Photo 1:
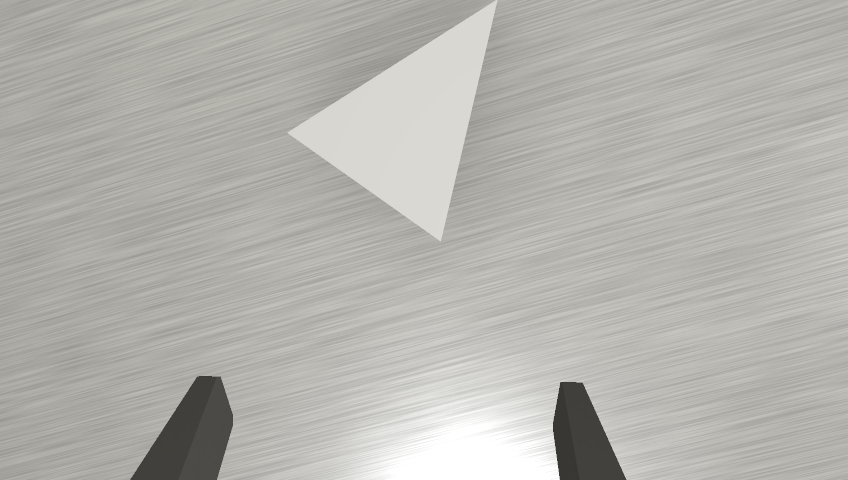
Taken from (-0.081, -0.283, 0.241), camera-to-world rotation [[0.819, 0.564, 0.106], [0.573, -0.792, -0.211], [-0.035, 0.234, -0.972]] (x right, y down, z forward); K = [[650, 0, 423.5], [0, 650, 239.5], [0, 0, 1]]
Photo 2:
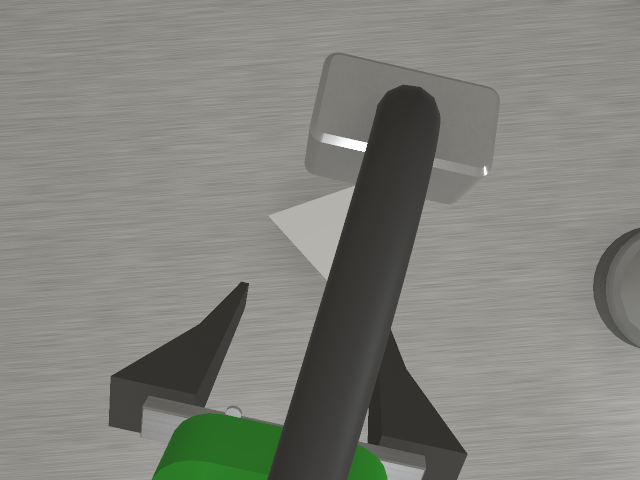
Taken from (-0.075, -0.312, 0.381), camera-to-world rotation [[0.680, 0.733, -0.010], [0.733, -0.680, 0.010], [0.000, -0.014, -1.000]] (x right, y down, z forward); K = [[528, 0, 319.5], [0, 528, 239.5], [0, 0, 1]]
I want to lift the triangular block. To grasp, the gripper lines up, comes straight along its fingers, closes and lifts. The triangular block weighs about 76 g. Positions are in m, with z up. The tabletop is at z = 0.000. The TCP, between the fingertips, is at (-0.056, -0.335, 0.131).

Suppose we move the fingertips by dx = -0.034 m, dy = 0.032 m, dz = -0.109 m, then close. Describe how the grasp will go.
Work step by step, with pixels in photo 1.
Open fingertips: (295, 117) and (478, 118)
Their height above the table: 0.022 m
Way in: clear.
The fingers overlap it by 0.027 m from their tips.
Width at the pads: 0.055 m
Once gripped, the pads press on it about 5° from head-on.
Weight: about 76 g
Center of mass: (411, 123)
The pads can hold that.
Answer: It's held firmly, and lifts cleanly.
